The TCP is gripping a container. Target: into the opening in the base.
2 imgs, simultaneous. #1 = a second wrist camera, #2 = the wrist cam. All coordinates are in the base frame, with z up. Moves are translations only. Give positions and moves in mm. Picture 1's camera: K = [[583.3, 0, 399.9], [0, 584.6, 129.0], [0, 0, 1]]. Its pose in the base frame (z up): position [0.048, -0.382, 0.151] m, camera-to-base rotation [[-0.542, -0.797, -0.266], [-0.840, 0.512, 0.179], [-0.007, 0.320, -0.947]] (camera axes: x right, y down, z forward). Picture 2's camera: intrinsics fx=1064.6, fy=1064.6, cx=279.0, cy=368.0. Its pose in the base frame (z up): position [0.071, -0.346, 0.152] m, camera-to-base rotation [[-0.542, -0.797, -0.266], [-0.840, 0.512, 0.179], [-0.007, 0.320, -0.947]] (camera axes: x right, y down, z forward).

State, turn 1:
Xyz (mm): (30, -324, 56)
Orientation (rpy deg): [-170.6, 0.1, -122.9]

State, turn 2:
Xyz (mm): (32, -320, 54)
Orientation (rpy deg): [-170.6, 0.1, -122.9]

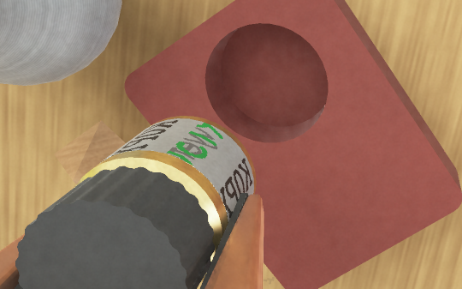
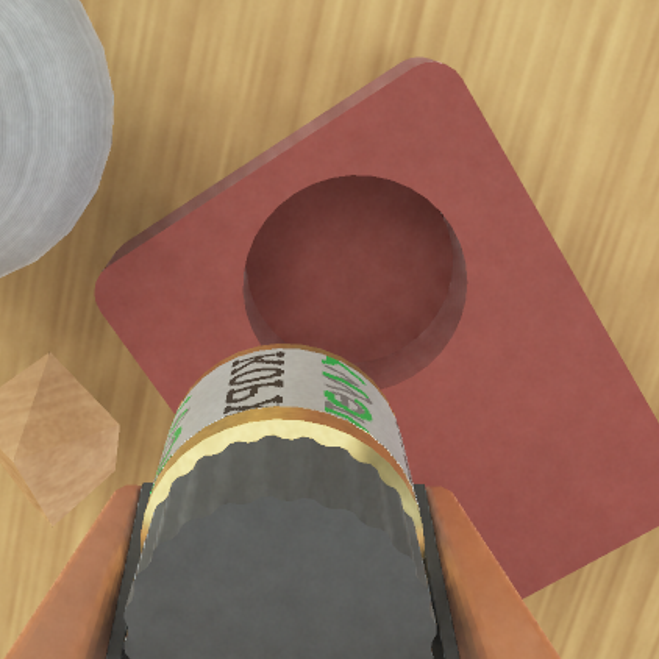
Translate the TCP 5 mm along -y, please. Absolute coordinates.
(32, -325, 54)
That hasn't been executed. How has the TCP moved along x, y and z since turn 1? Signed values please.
(2, 4, -2)
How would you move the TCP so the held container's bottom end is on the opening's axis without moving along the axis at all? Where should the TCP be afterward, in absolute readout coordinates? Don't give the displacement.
(37, -334, 54)
